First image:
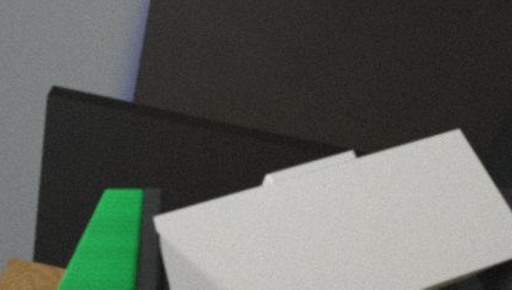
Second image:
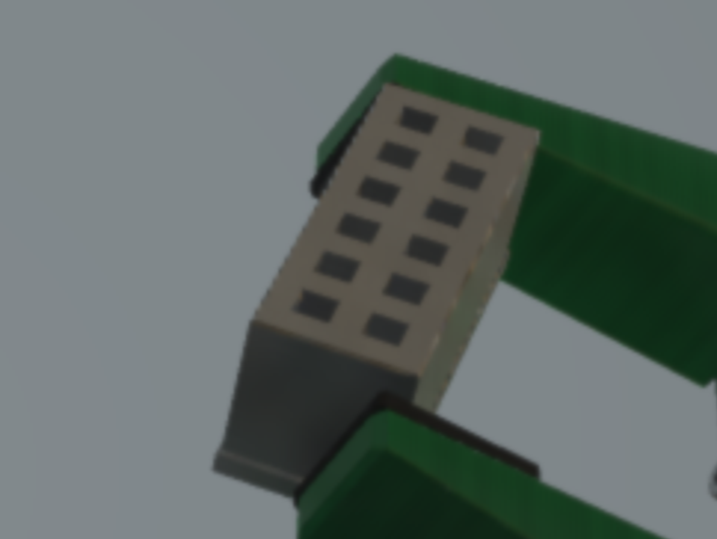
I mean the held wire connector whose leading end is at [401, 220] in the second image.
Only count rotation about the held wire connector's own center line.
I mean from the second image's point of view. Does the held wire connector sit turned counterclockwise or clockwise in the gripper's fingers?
Clockwise

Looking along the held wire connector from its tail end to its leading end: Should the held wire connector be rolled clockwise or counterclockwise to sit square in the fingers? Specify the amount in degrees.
Clockwise, 16 deg
